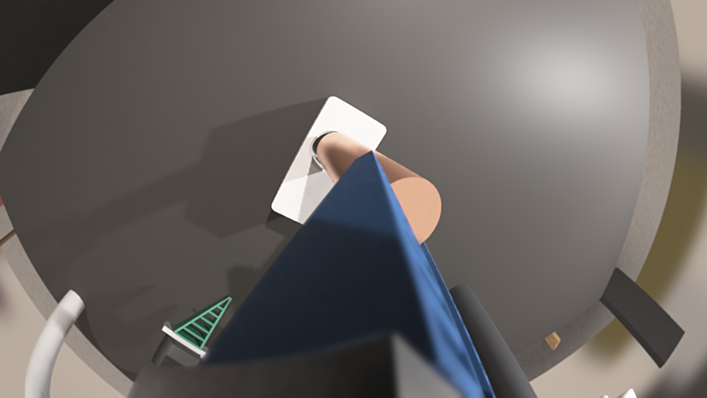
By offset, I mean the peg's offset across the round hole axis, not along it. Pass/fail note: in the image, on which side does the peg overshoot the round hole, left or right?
Right

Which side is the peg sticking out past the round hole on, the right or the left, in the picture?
right

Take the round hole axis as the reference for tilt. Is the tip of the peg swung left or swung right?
It's swung left.

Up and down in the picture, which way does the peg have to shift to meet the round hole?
Down
